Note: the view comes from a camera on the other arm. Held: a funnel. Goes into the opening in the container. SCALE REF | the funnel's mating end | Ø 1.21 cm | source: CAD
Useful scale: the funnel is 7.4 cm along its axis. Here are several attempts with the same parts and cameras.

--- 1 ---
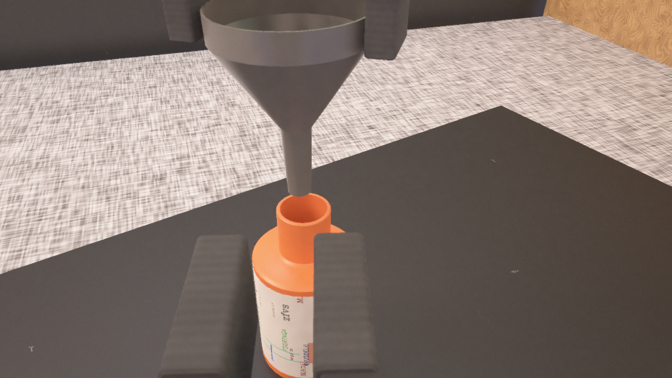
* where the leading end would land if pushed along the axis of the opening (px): [300, 209]
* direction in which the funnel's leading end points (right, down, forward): [0.01, 0.82, 0.57]

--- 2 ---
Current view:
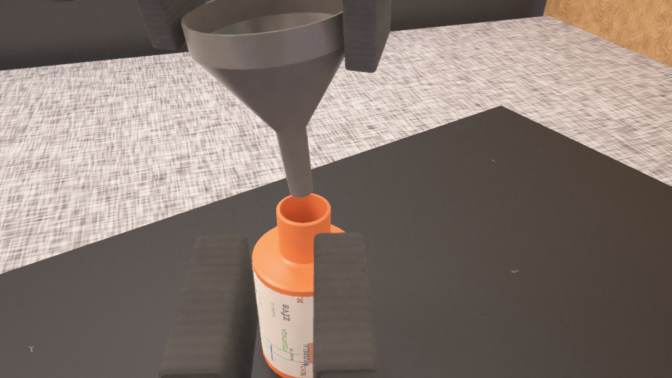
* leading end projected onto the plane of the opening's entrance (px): [302, 211]
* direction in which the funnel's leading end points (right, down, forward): [0.10, 0.82, 0.57]
